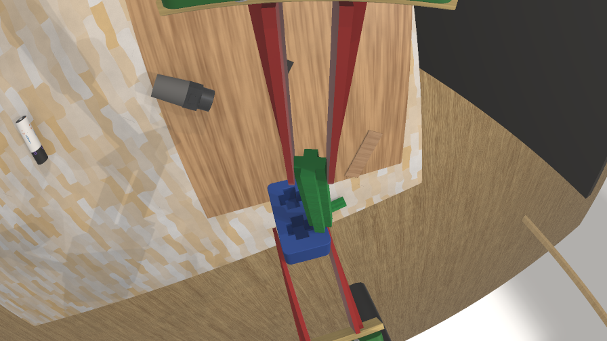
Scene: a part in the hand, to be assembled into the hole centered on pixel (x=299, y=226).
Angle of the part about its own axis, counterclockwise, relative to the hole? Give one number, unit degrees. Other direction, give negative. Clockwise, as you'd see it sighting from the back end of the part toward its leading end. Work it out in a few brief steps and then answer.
Across its leading end, its midline runs from [309, 221] to [332, 222]
Matched to the hole, that would run from [310, 225] to [331, 218]
So it's rolled about 23° clockwise
Answer: -23

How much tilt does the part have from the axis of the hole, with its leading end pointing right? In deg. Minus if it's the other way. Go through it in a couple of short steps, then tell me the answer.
Leading end at [320, 222]
50 mm back along its center line: [315, 192]
If it were straight, that would be at [321, 185]
The difference has a component of 6.8 px left
At about 1.64 px/mm, that's 6.8 / 1.64 = 4.1 mm
Its back end leans asin(4.1 / 50) = 5° that way, so its leading end points right
Answer: 5

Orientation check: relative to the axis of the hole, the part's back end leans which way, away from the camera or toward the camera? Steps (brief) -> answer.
If it were straight, the part would be seen about 27° from end-on
It's seen about 22° from end-on
Its back end leans 27 - 22 = 5° toward the camera, so its leading end points away from the camera
Answer: toward

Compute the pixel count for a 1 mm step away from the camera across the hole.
1.2

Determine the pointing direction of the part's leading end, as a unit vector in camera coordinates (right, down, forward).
[0.09, 0.51, 0.85]

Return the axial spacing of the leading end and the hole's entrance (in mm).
1.2 mm

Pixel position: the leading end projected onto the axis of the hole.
[299, 225]

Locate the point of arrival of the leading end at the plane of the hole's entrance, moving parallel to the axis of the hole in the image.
[320, 222]
